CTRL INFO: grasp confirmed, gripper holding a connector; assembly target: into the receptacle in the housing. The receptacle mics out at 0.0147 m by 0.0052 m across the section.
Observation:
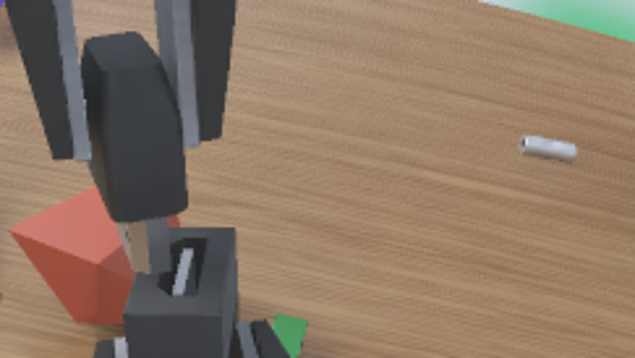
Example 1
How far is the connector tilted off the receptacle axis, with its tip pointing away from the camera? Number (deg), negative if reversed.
0

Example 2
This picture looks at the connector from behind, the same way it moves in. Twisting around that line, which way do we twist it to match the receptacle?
Clockwise.

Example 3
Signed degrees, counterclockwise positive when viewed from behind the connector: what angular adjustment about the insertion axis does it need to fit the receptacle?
-22

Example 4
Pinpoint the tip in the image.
(142, 249)

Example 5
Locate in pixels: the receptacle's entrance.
(182, 265)

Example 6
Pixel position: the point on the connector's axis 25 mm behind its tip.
(123, 68)

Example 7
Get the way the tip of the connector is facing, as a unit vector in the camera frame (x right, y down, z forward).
[0.10, 0.84, 0.54]

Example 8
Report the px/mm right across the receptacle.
7.7

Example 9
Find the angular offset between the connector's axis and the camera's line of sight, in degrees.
60 deg

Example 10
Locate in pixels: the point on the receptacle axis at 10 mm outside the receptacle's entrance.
(177, 197)

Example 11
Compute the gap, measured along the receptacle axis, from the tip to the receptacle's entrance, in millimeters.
2.3 mm

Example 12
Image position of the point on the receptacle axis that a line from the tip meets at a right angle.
(181, 250)

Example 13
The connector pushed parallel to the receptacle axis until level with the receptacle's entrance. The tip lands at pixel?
(143, 264)

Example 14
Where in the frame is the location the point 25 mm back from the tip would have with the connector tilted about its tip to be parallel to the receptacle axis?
(123, 67)
